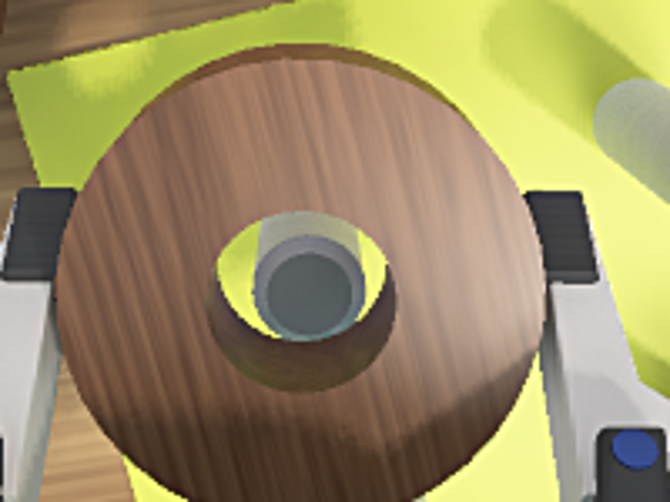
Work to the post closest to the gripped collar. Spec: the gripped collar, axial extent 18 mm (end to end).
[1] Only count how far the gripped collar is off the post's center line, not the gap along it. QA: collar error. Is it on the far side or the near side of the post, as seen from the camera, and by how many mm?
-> Near side, 7.9 mm
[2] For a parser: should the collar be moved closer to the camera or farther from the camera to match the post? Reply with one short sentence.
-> It should be moved farther from the camera.
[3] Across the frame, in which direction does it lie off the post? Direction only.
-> left
